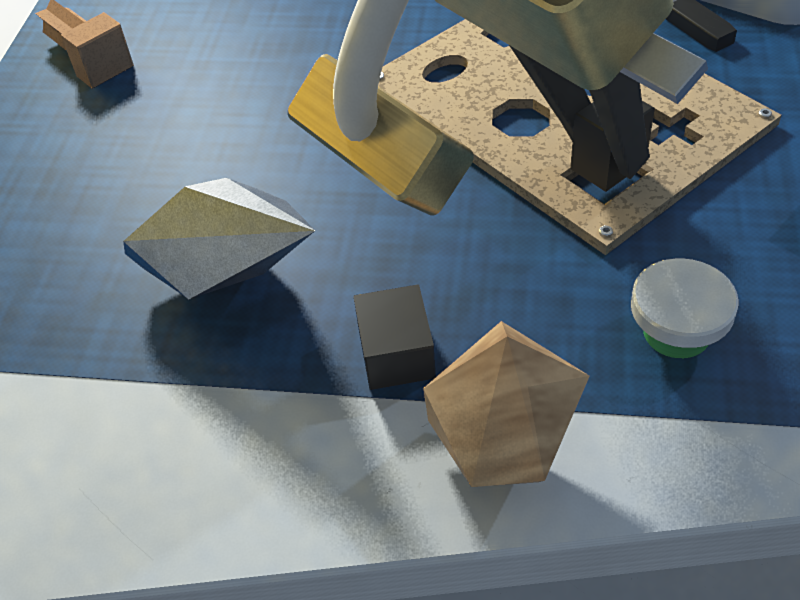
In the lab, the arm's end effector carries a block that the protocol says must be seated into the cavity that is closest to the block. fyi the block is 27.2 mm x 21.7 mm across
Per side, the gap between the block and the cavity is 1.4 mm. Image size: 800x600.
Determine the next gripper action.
It's lined up and straight, so guide it straight in.
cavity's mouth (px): x=606, y=172
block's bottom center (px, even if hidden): x=608, y=167
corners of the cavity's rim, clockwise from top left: x=565, y=175, x=608, y=144, x=649, y=169, x=604, y=201
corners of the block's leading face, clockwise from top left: x=572, y=170, x=610, y=143, x=643, y=164, x=605, y=191
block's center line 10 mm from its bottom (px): x=610, y=150
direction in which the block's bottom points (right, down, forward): [0.07, 0.65, 0.76]
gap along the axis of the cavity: 3.9 mm
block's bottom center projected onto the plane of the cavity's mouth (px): x=607, y=173
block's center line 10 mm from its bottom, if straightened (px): x=610, y=150
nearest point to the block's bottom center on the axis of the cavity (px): x=607, y=165
